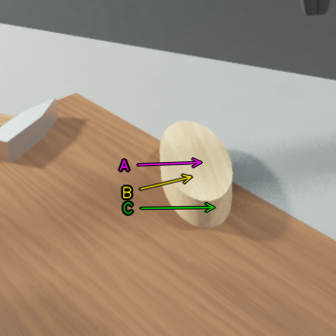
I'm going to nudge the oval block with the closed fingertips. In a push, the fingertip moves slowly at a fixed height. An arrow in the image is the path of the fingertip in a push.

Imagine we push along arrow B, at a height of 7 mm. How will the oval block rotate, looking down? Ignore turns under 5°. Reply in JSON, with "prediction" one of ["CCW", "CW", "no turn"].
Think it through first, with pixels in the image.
The push goes from [140, 189] to [190, 177].
In the image, it goes mostly right.
The center of mass is at [195, 169]. Projected to the push's height, it's at [195, 175].
The push's line passes through the center of mass.
Pushing right, through the center of mass, slides it with almost no turn.
Answer: {"prediction": "no turn"}
